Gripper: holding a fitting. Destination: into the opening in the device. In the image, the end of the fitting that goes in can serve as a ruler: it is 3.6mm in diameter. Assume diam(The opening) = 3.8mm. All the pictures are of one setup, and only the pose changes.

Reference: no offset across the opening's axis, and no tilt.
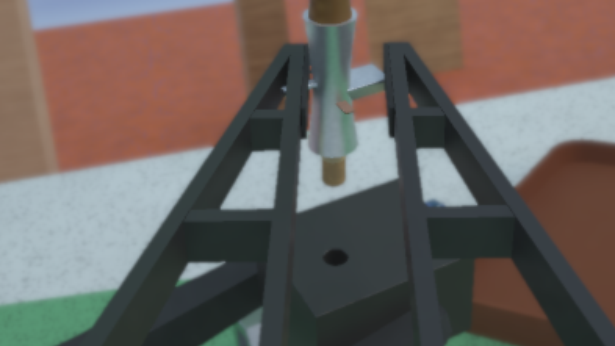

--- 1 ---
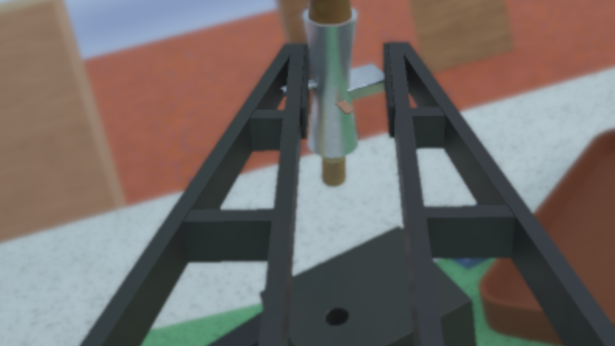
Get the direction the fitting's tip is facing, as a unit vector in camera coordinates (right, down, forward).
[0.01, 0.91, 0.42]

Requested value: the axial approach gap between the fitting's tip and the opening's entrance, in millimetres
26.0 mm

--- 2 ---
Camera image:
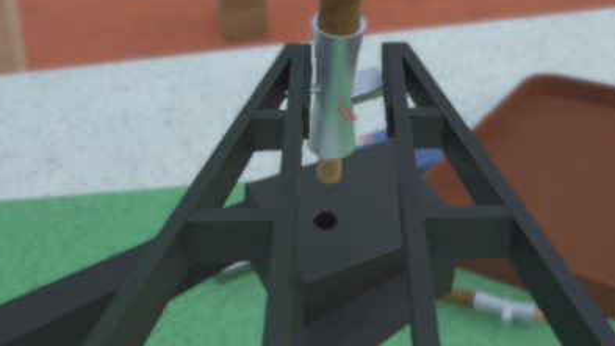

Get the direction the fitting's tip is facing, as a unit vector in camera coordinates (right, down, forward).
[-0.06, 0.86, 0.51]

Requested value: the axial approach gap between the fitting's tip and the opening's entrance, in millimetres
9.2 mm

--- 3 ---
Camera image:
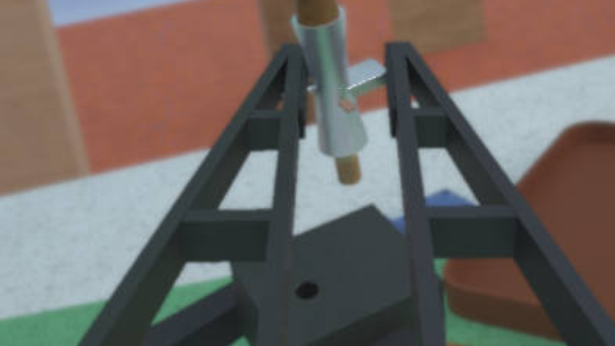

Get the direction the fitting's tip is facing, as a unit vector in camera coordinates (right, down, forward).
[0.16, 0.89, 0.42]

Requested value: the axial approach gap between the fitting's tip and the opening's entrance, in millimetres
21.4 mm

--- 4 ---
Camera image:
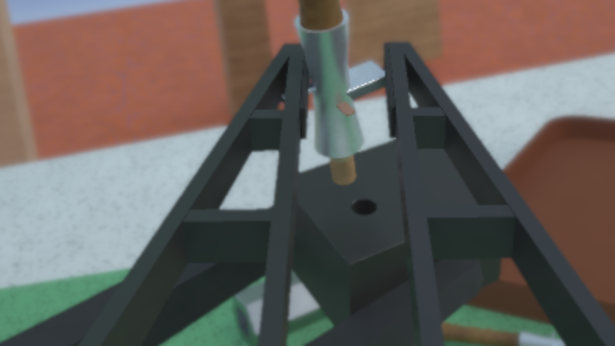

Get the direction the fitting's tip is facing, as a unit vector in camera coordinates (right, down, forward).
[0.11, 0.88, 0.46]

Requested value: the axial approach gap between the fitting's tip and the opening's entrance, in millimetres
5.4 mm

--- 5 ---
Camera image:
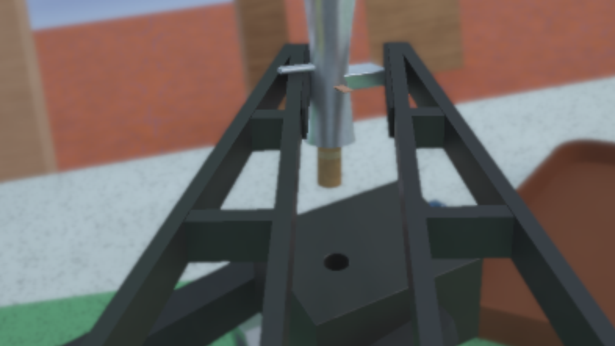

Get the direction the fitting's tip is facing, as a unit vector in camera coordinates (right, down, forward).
[0.00, 0.99, 0.14]

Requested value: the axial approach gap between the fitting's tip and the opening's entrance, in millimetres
13.3 mm
